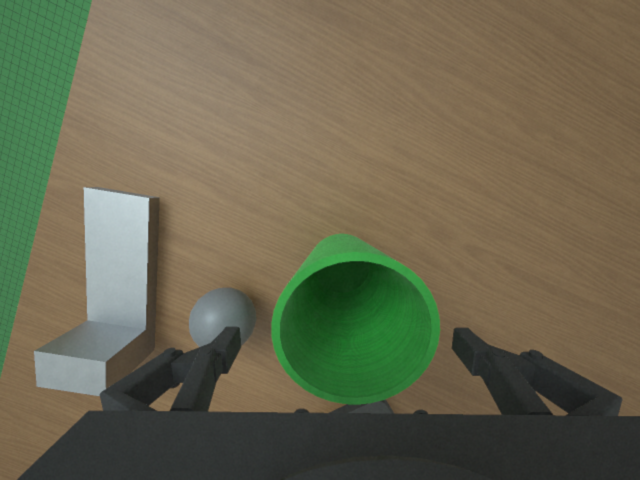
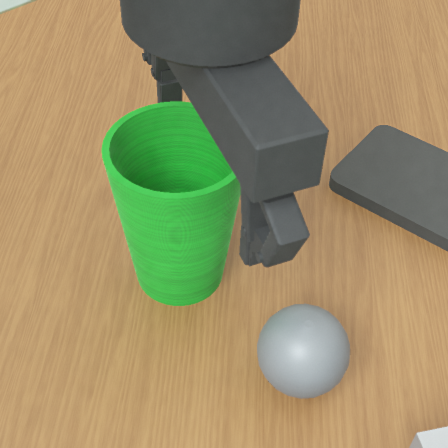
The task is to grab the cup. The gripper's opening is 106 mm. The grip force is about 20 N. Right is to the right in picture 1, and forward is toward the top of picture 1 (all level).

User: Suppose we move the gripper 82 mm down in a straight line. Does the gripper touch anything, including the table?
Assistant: Yes.
